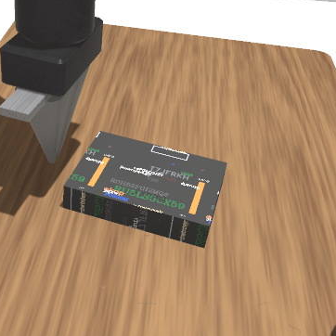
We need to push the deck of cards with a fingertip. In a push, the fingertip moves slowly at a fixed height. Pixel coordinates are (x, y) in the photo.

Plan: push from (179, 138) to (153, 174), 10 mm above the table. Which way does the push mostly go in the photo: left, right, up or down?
down

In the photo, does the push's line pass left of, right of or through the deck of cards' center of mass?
Through it

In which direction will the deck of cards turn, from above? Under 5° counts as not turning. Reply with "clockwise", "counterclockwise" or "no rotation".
no rotation
